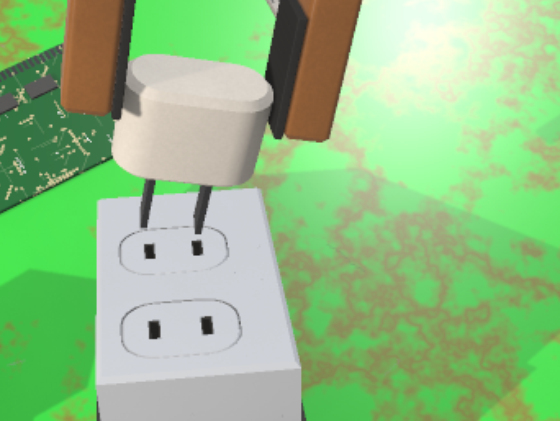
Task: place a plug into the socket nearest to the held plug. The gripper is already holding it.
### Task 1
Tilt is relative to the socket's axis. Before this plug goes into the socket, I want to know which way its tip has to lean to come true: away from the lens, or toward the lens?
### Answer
Toward the lens
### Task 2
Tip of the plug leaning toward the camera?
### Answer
No
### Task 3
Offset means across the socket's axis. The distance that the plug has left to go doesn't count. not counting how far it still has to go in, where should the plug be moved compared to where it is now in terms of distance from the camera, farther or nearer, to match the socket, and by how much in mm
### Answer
nearer, 7.6 mm
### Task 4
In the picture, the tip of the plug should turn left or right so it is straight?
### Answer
right
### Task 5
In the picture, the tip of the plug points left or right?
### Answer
left
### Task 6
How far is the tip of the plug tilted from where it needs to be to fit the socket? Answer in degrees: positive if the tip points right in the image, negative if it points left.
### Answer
-12°
